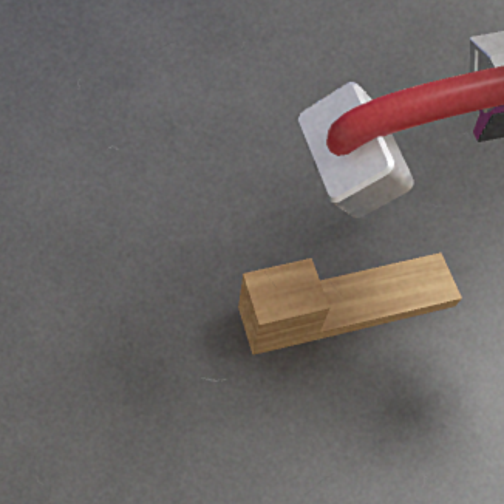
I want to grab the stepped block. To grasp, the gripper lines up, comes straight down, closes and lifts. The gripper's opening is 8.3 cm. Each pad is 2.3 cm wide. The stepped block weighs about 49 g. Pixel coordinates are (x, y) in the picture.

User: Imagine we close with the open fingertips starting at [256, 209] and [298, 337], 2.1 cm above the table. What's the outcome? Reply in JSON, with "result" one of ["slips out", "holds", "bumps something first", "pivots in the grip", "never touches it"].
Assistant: {"result": "holds"}
